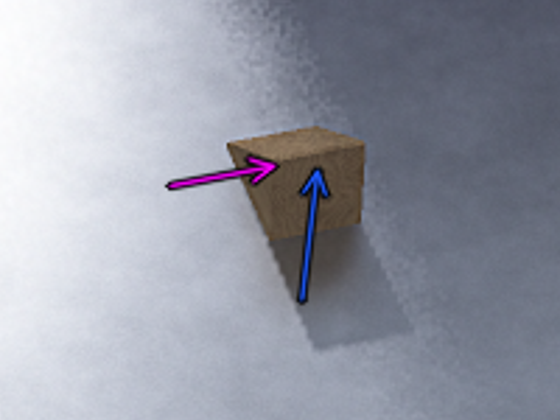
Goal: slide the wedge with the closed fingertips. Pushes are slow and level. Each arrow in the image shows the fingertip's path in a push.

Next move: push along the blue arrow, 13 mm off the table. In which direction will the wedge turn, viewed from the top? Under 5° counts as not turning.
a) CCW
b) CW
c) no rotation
a

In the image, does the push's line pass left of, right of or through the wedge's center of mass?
Right of it

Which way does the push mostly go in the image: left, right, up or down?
up

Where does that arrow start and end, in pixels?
From (301, 300) to (317, 171)
